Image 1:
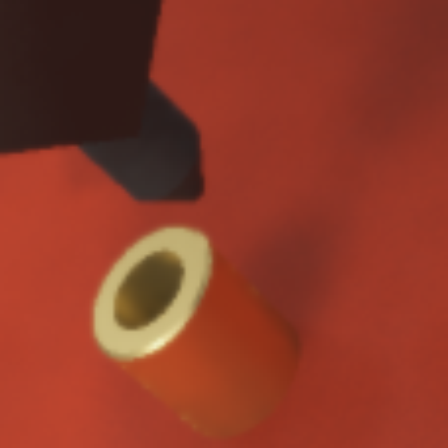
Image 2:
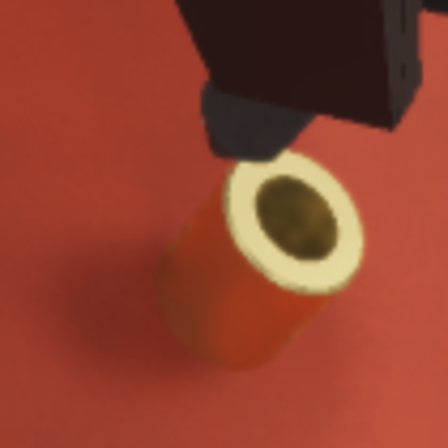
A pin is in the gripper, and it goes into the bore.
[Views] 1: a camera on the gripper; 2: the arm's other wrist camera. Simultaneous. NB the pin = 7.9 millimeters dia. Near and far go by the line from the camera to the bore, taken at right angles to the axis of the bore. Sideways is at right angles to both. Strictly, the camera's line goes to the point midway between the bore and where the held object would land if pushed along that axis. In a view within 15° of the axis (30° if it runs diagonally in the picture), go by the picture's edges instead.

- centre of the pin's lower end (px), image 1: (197, 193)
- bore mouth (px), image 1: (147, 290)
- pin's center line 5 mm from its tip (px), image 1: (161, 159)
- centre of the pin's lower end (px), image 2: (218, 149)
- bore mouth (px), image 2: (297, 218)
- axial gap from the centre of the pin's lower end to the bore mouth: 2.9 mm
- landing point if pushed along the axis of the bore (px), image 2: (203, 169)
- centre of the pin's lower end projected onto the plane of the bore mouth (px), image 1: (216, 213)

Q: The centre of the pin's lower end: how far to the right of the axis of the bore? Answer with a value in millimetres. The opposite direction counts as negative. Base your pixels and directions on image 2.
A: -8.3
